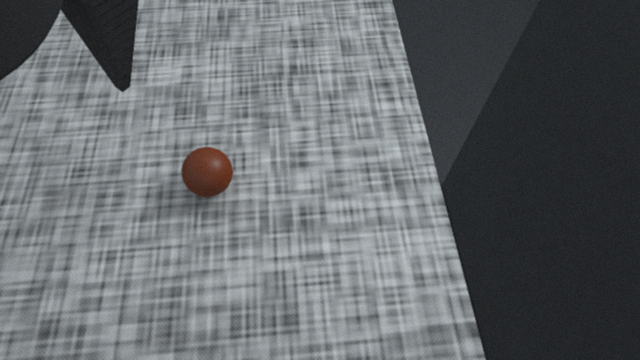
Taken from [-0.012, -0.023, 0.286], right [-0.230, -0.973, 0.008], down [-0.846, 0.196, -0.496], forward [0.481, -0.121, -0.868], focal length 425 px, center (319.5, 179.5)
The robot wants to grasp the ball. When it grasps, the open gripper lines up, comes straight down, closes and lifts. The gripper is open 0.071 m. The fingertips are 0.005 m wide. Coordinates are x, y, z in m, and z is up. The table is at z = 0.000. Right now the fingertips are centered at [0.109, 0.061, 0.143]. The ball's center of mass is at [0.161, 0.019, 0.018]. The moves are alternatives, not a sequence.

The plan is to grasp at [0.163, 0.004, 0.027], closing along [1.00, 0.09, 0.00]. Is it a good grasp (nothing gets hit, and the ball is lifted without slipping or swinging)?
No.

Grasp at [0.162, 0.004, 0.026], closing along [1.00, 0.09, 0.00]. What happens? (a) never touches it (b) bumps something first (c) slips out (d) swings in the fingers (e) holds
c

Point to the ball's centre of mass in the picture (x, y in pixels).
[207, 172]

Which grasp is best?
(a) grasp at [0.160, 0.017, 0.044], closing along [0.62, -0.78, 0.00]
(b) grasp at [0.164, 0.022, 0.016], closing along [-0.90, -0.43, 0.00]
(b)

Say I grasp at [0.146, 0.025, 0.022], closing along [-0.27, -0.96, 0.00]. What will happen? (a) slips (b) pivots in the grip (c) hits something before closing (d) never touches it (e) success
a

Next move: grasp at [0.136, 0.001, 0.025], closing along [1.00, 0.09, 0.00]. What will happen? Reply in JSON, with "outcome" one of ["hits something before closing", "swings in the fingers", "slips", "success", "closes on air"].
{"outcome": "hits something before closing"}

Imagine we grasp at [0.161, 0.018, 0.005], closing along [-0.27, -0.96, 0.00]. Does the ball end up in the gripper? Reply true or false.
true
